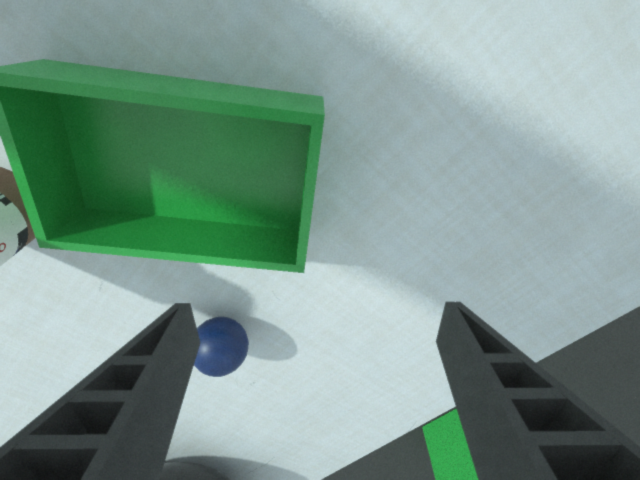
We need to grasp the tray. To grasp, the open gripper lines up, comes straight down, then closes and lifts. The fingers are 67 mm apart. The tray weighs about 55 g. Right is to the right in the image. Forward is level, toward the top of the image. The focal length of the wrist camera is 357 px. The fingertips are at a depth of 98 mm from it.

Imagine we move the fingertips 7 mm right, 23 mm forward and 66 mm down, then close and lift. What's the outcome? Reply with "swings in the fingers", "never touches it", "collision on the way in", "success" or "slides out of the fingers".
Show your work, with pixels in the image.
Open fingertips: (249, 159) and (419, 159)
Their height above the table: 19 mm
Way in: clear.
The fingers overlap it by 13 mm from their tips.
Width at the pads: 5 mm
Once gripped, the pads press on it head-on.
Weight: about 55 g
Center of mass: (184, 168), 55 mm horizontally from the middle of where it's gripped
The pads can hold that.
Answer: success
